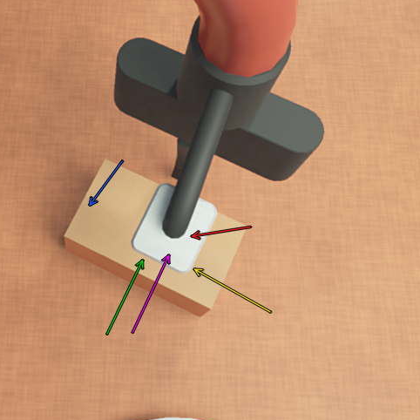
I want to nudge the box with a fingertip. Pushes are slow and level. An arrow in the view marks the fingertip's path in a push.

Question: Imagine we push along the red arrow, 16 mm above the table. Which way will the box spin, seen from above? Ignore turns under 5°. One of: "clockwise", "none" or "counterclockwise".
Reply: clockwise
